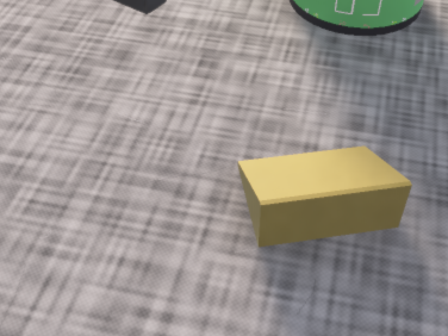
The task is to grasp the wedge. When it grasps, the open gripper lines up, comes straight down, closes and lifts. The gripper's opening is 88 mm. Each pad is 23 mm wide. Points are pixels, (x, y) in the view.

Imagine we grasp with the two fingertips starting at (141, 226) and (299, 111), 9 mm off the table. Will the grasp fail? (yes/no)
yes
